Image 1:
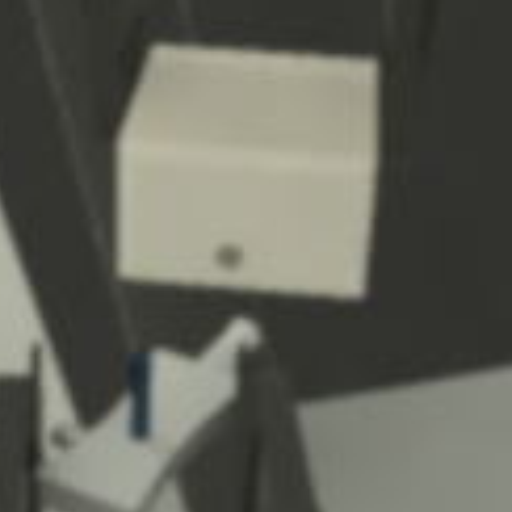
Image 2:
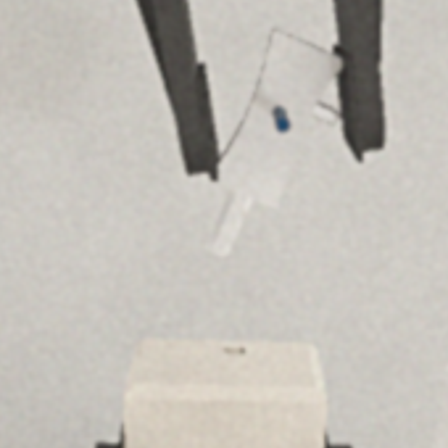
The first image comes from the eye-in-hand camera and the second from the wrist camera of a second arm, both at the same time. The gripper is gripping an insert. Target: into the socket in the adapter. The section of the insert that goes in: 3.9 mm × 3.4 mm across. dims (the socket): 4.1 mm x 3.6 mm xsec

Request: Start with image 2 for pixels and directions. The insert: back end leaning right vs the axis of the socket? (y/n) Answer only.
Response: Yes
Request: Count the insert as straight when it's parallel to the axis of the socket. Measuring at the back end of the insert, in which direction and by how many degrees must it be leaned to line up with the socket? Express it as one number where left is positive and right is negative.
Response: +21°
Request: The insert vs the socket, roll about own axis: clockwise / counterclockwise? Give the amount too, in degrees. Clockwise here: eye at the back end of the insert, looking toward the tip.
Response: Unclear from this view: probably between 6° clockwise and 33° counterclockwise. I'd look again from closer, or from another side.
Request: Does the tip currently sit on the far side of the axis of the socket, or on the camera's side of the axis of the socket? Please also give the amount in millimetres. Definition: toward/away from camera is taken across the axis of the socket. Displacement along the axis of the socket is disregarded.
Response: 1 mm to the camera's side
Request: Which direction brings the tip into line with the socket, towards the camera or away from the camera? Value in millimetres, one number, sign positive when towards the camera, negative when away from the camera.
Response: -1
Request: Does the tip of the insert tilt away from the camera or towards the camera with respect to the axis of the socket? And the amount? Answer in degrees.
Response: 0°
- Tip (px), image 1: (245, 332)
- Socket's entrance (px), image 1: (229, 257)
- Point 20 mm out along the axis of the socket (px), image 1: (213, 344)
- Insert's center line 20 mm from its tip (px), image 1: (163, 421)
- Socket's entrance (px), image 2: (235, 350)
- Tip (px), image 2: (216, 251)
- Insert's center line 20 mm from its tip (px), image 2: (265, 140)
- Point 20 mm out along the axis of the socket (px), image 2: (238, 238)
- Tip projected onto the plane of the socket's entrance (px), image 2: (214, 351)
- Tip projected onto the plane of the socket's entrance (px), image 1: (256, 255)
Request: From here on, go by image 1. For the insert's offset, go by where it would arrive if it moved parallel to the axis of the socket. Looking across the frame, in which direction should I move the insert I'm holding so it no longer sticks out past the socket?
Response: To the left.
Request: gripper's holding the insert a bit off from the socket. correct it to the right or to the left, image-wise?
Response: to the left
